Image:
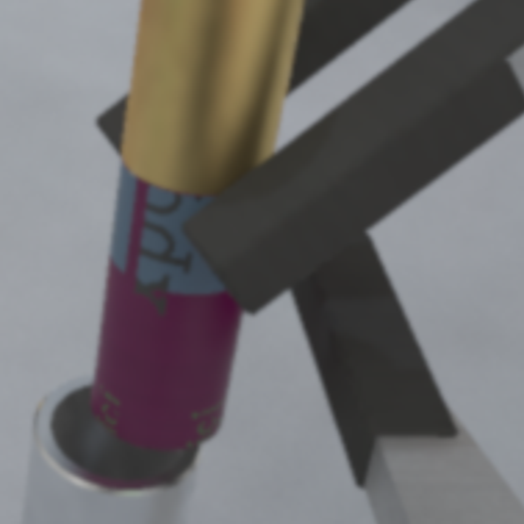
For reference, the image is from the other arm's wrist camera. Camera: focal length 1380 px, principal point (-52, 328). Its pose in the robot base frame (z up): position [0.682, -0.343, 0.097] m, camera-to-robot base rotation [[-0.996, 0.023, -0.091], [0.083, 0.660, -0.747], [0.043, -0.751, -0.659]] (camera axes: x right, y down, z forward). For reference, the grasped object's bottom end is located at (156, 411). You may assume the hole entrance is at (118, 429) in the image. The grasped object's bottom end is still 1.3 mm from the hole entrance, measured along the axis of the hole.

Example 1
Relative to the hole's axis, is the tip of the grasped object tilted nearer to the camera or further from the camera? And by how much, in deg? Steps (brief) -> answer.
If it were straight, the grasped object would be seen about 46° from end-on
It's seen about 54° from end-on
Its rear end leans 54 - 46 = 8° further from the camera, so its tip points nearer to the camera
=> 8 degrees nearer

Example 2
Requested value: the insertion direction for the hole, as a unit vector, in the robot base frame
[0.00, 0.00, -1.00]

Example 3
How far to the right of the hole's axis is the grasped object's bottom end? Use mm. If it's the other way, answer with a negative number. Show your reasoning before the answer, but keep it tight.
Tip at (156, 411), hole at (118, 429)
Gap along the axis ≈ 1.3 mm
Pushed straight in, it lands at (154, 420)
Its miss has a component of 33.3 px to the right
Scale that way ≈ 9.32 px/mm
Offset = 33.3 / 9.32 = 3.6 mm
=> 3.6

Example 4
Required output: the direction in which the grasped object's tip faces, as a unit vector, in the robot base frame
[0.01, 0.13, -0.99]

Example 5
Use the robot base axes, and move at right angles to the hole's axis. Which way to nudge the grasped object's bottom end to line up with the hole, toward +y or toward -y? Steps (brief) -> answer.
Move to the right ≈ -3.6 mm, along [-0.95, 0.31, 0.00]
Move further from the camera ≈ -2.4 mm, along [-0.31, -0.95, 0.00]
y: -3.6 × 0.31 + -2.4 × -0.95 = 1.2 mm
=> +y

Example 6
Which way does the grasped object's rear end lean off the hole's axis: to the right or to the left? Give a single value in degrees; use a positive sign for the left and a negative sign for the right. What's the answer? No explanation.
2

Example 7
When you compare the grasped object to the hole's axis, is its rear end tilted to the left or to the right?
Left

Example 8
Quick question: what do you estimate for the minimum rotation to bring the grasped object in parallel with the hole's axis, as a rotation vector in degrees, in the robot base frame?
[-8, 1, 0]

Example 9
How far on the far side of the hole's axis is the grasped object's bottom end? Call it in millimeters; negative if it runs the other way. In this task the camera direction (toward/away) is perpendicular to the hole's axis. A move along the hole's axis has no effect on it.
2.4

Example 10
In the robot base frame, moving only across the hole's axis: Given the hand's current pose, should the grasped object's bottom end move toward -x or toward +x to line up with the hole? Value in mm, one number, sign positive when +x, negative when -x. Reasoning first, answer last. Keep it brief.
Move to the right ≈ -3.6 mm, along [-0.95, 0.31, 0.00]
Move further from the camera ≈ -2.4 mm, along [-0.31, -0.95, 0.00]
x: -3.6 × -0.95 + -2.4 × -0.31 = 4.2 mm
=> 4.2
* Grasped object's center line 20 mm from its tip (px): (181, 252)
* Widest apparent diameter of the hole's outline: 138 px
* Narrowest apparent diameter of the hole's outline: 96 px
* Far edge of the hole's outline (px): (128, 383)
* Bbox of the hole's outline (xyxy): [50, 382, 187, 480]
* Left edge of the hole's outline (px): (51, 416)
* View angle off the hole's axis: 45 degrees
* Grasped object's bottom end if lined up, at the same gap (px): (120, 420)
